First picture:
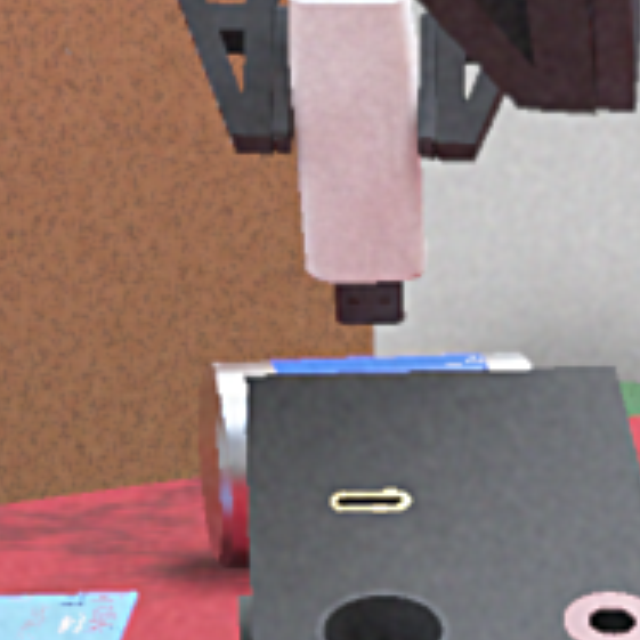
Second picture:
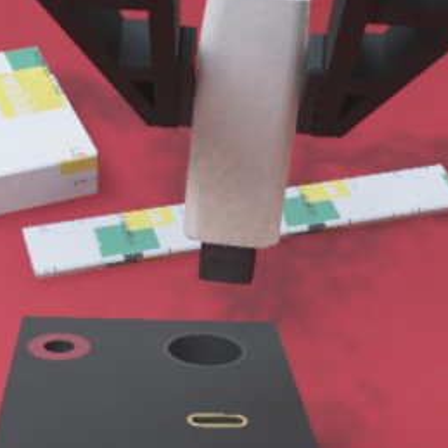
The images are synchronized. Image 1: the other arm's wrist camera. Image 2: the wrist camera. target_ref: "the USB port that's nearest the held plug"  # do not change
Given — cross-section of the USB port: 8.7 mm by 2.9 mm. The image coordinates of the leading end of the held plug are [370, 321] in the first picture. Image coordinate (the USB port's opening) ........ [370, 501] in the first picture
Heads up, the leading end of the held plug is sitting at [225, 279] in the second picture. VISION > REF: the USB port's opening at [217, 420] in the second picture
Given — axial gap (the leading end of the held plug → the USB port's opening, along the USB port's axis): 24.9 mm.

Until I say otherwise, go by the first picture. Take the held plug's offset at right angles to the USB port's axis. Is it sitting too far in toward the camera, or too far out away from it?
Too far out away from it
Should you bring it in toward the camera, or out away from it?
In toward the camera
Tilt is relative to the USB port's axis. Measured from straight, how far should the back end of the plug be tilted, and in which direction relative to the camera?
3°, toward the camera
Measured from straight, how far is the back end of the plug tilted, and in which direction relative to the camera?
3°, away from the camera
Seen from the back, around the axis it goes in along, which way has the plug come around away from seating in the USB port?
Clockwise
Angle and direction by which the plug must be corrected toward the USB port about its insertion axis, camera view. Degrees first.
6° counterclockwise
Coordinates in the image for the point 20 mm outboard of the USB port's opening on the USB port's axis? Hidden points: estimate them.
[366, 363]
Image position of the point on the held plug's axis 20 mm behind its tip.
[360, 163]
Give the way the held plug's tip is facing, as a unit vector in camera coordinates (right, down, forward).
[-0.02, 0.79, 0.61]
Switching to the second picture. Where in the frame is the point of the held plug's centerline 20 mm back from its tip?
[240, 147]
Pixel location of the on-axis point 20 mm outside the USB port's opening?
[225, 306]
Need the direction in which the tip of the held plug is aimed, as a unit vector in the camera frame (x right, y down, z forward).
[-0.09, 0.86, 0.50]
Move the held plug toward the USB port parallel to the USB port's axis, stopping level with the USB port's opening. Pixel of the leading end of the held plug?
[214, 424]
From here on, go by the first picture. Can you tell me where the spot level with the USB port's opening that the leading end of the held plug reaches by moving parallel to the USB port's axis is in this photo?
[374, 494]
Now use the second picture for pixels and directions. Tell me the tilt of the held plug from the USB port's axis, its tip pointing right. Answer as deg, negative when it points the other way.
-2
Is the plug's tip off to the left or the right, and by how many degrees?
The left, 2°
